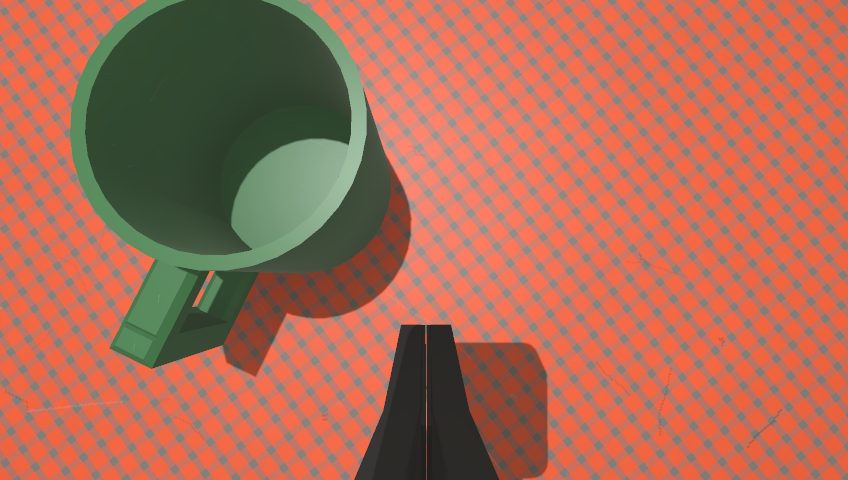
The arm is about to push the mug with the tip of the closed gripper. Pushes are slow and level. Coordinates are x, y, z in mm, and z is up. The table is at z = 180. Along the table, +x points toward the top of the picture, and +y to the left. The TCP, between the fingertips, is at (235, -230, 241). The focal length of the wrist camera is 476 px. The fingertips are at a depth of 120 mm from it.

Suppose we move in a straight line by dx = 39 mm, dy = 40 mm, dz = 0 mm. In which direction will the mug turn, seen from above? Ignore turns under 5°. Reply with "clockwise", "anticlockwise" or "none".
none
